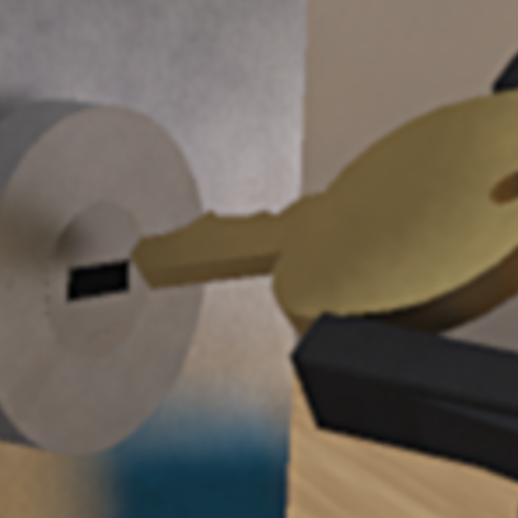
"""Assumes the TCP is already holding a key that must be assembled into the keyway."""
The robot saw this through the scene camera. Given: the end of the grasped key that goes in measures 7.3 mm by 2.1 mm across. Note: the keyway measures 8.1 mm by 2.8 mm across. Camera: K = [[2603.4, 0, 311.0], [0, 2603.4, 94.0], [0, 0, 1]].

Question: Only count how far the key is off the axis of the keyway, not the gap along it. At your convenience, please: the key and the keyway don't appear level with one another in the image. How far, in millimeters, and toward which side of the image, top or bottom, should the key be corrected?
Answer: Toward the bottom, 3 mm
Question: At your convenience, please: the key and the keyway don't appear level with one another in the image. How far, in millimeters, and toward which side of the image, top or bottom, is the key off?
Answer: Toward the top, 3 mm
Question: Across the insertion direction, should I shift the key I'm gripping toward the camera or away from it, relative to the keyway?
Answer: I should shift it toward the camera.
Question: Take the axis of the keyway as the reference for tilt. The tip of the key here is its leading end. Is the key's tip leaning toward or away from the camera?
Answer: It's leaning away from the camera.
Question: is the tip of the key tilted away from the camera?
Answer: yes
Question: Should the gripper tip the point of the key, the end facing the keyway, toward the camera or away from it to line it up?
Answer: Toward the camera
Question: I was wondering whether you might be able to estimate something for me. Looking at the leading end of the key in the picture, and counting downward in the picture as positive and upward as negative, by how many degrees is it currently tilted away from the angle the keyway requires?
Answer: +11°
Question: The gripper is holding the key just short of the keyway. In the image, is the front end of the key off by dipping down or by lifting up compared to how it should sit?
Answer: down
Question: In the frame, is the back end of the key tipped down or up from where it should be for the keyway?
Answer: up
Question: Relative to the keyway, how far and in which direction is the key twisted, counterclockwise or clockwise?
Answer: It's twisted 36° counterclockwise.
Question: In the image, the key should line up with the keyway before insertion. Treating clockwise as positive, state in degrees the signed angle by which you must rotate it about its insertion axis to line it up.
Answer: +36°
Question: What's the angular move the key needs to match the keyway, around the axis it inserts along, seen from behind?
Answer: 36 degrees clockwise
